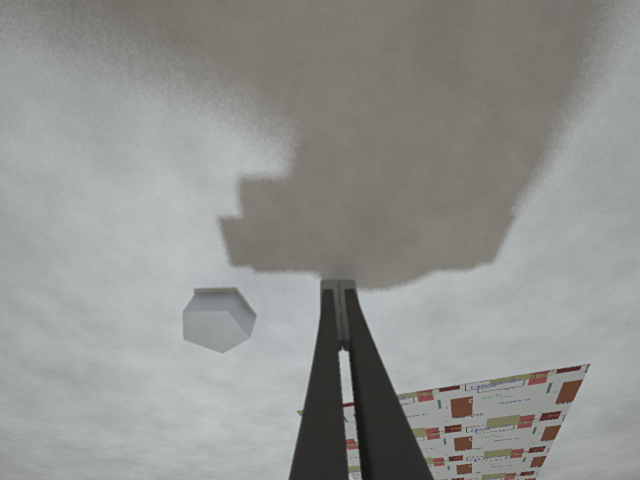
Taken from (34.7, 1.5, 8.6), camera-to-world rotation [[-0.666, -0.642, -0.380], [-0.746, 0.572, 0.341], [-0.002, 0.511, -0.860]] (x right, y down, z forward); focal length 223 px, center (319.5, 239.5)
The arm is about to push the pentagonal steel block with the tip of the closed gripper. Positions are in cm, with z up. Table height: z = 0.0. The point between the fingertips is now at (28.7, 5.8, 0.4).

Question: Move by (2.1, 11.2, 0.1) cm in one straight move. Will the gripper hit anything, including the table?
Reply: Yes

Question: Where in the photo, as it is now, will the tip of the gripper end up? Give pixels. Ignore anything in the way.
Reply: (174, 358)
